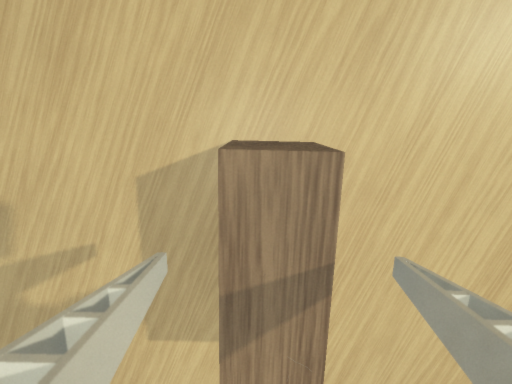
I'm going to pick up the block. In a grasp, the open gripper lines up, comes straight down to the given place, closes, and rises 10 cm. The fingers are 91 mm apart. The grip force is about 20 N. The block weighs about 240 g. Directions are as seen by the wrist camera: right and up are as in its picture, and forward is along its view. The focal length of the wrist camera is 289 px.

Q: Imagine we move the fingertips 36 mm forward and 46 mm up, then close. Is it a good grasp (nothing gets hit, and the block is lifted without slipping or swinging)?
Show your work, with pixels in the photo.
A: Open fingertips: (189, 158) and (361, 161)
Their height above the table: 30 mm
Way in: clear.
The fingers overlap it by 36 mm from their tips.
Width at the pads: 50 mm
Once gripped, the pads press on it head-on.
Weight: about 240 g
Center of mass: (272, 251), 51 mm horizontally from the middle of where it's gripped
The pads can hold that.
Answer: Yes.
